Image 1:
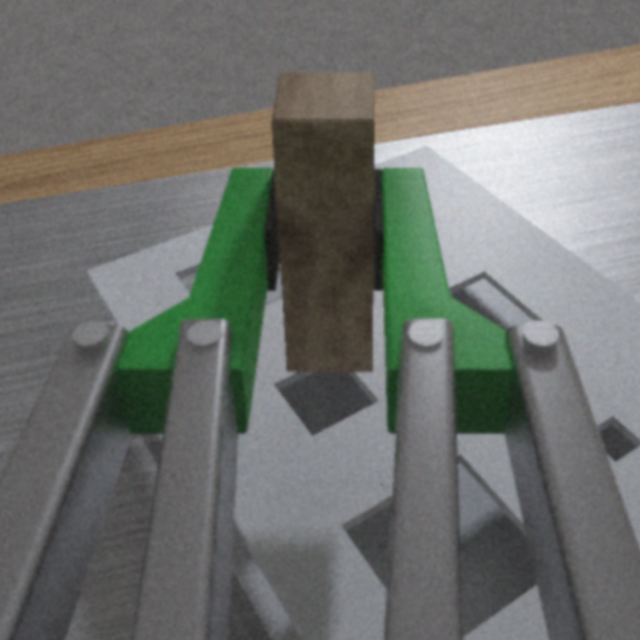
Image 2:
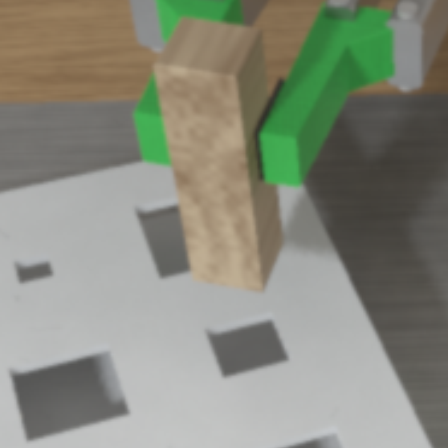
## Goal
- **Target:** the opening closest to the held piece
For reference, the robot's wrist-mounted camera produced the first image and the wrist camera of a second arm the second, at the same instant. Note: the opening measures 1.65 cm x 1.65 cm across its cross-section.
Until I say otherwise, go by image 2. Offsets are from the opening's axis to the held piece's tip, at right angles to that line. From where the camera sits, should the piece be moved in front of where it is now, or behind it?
in front
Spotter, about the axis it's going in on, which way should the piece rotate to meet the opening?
Counterclockwise
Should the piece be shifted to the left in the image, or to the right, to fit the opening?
It should be shifted to the left.
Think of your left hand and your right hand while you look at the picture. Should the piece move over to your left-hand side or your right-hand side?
It should move over to the left-hand side.
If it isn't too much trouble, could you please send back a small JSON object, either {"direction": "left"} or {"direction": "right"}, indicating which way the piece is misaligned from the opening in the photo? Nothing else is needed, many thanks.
{"direction": "right"}
